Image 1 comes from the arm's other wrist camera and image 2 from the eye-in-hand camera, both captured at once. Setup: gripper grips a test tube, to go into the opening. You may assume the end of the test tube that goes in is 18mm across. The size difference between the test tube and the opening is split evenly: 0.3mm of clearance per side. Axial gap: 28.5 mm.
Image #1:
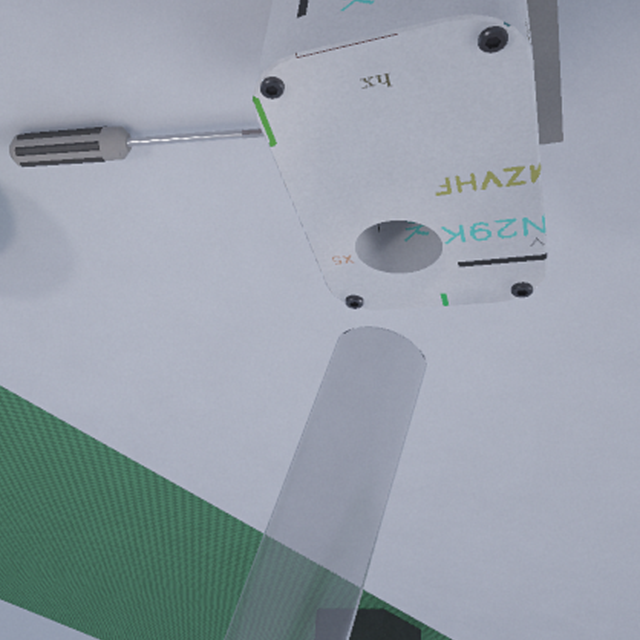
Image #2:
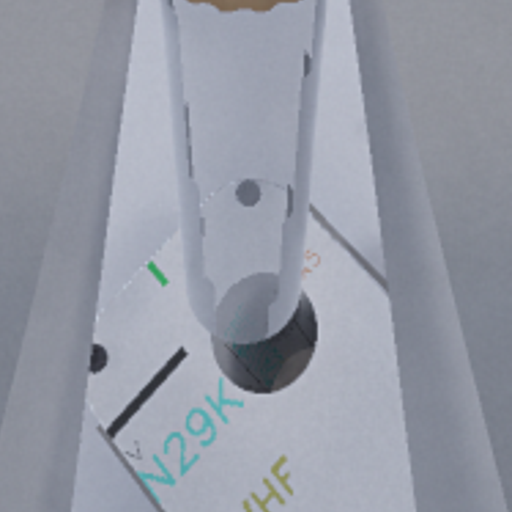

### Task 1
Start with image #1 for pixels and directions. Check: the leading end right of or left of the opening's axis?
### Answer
left
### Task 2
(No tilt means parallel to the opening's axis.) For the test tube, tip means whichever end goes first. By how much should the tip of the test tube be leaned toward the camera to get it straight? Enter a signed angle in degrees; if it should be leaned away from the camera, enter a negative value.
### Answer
4°
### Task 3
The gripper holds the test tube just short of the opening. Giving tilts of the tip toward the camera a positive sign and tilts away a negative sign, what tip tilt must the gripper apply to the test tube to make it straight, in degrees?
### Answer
+4°
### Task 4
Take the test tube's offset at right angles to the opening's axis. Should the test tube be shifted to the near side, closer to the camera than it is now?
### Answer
No
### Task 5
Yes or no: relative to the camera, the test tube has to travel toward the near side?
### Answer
No
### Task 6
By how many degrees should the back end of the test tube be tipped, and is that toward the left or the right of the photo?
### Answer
12°, toward the right.
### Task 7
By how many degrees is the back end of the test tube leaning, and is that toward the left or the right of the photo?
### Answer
12°, toward the left.
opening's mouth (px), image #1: [397, 248]
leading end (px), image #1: [381, 352]
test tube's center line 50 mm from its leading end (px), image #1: [303, 585]
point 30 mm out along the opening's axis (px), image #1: [393, 362]
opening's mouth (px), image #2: [264, 331]
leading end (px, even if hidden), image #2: [243, 281]
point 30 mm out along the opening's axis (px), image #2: [224, 281]
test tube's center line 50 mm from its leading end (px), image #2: [243, 146]
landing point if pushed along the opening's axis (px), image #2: [278, 329]
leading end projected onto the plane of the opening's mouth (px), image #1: [387, 244]
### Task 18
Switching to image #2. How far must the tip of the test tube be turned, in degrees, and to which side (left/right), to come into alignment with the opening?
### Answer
12 degrees, right
